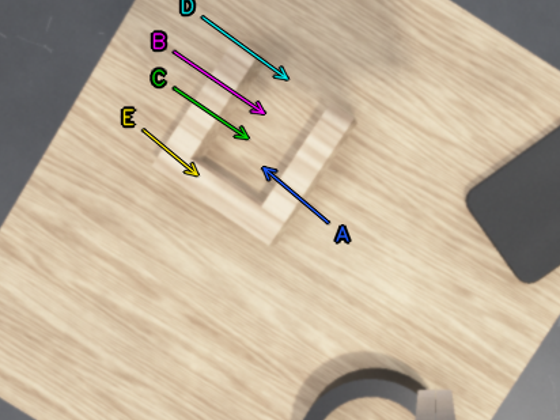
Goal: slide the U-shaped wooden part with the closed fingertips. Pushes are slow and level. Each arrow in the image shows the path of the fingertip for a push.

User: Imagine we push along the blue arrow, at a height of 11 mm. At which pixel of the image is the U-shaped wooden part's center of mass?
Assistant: [249, 155]

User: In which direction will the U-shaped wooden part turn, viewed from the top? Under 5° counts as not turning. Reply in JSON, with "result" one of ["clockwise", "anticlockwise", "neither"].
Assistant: {"result": "neither"}
